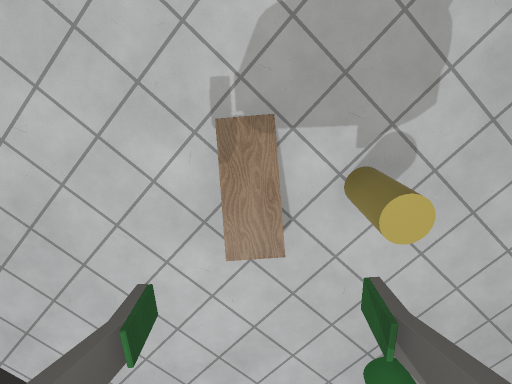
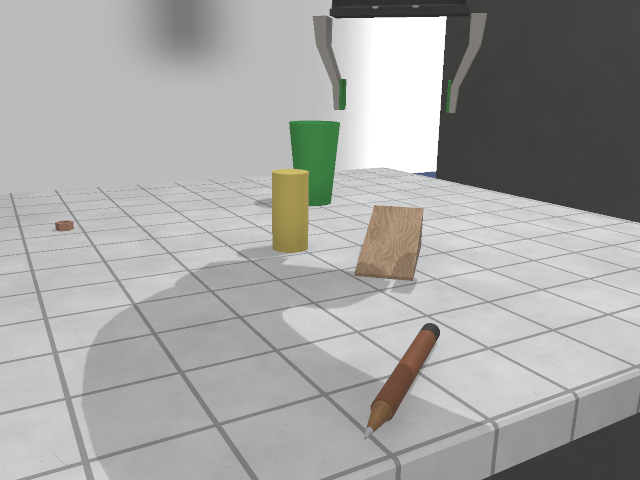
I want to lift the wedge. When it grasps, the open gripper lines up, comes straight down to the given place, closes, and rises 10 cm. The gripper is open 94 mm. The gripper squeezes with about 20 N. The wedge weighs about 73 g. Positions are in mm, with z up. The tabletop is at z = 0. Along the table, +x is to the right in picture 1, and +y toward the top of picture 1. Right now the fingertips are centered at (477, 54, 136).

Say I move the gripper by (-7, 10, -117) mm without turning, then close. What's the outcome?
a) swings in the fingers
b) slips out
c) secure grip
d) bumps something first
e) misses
c

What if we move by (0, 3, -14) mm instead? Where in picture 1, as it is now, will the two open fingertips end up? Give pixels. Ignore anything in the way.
(164, 276) and (352, 270)

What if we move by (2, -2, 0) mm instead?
(160, 302) and (365, 296)

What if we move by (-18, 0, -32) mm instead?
(143, 261) and (308, 255)
